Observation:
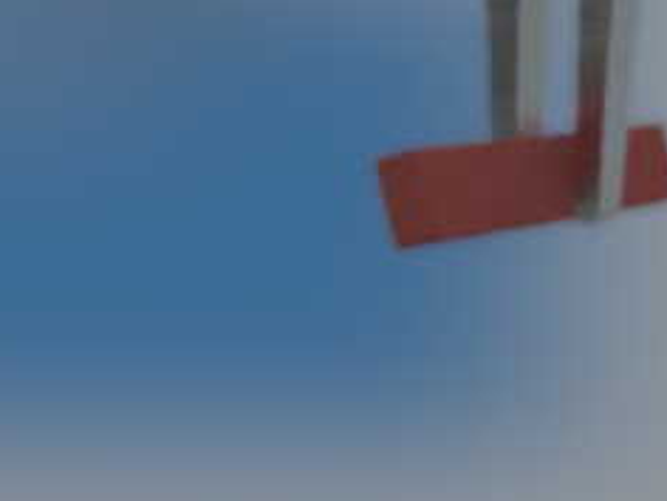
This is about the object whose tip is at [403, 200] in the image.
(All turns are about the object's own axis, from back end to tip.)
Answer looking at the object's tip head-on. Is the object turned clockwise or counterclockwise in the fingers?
counterclockwise
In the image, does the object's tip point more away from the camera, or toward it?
toward
